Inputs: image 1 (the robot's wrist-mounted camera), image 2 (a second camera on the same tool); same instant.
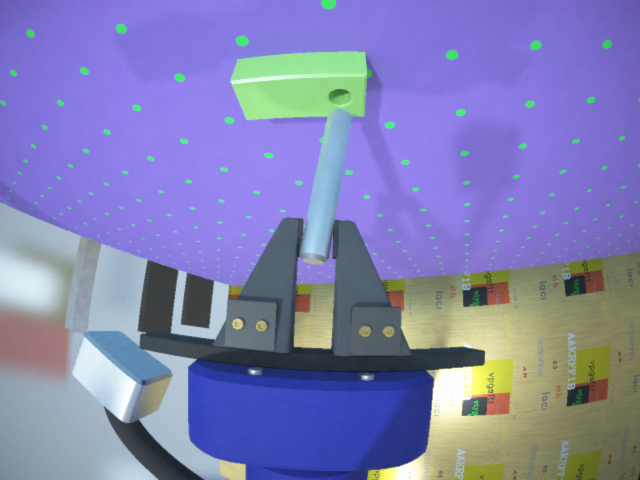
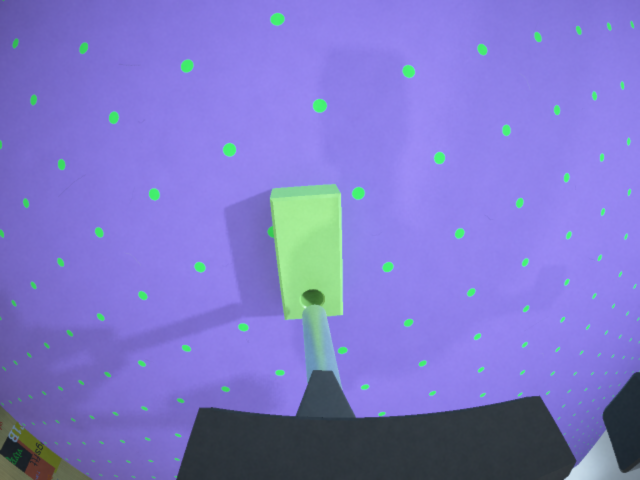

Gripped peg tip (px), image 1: (340, 114)
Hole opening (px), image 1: (340, 98)
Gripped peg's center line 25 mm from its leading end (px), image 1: (332, 157)
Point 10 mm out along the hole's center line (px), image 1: (340, 112)
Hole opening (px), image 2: (312, 299)
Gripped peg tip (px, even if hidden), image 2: (313, 313)
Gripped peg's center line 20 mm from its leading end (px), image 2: (317, 338)
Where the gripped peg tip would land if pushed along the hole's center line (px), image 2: (312, 299)
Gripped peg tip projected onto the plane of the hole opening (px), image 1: (340, 98)

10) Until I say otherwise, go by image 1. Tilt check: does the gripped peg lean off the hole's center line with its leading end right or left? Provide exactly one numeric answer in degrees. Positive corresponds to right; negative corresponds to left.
7

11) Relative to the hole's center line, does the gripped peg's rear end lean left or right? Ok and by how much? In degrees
7° left

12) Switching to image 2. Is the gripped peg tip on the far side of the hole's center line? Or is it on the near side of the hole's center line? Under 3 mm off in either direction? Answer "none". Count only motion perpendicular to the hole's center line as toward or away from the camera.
none

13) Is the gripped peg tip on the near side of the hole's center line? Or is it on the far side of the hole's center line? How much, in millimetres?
0.0 mm
